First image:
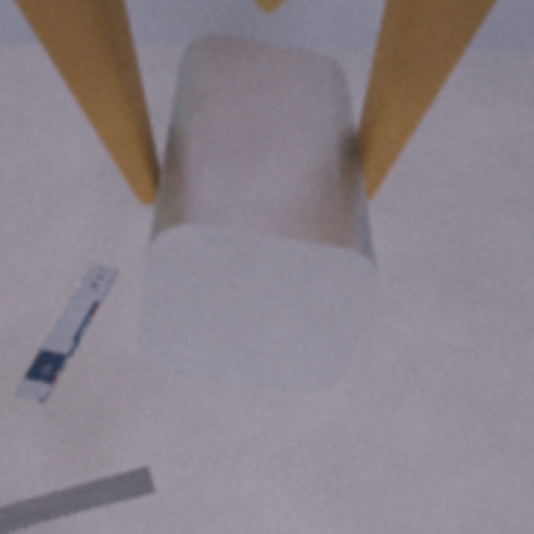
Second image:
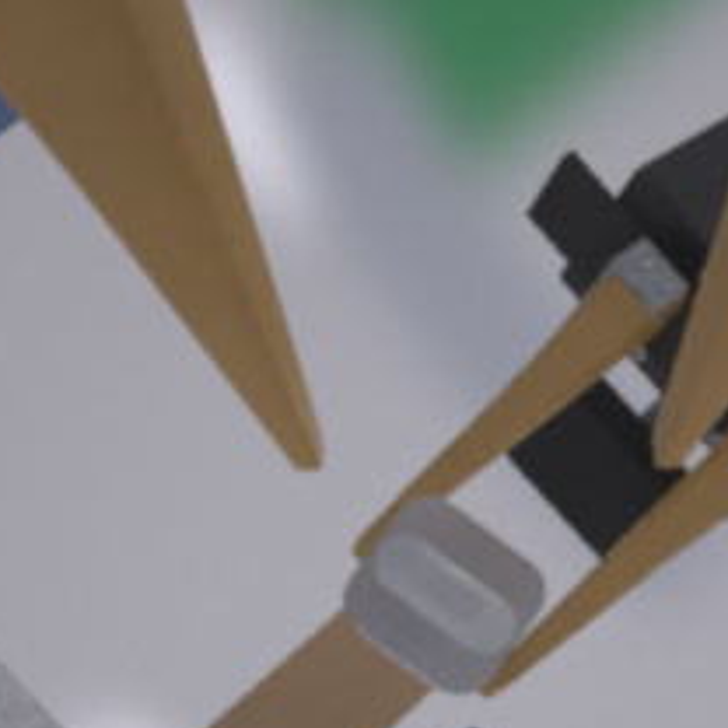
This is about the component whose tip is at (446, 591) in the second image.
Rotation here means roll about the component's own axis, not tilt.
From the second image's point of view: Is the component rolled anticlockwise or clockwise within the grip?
Anticlockwise
